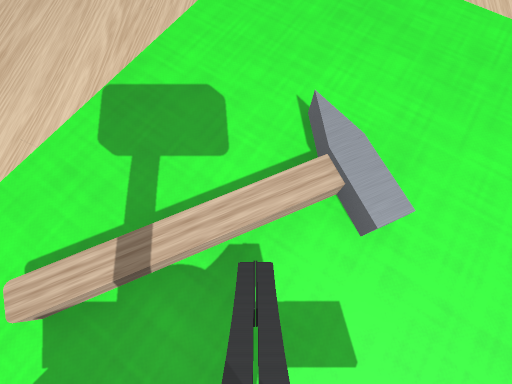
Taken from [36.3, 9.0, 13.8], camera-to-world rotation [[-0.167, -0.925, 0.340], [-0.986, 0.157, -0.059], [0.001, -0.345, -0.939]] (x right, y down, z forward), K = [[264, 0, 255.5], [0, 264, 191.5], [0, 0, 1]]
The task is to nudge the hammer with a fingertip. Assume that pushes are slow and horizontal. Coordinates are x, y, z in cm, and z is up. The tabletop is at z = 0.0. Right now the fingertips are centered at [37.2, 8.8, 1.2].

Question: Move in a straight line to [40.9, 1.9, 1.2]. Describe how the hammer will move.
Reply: It slides, and turns counterclockwise by about 25° (seen from above).

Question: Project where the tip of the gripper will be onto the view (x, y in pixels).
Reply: [375, 173]

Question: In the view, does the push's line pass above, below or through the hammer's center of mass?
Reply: Below it
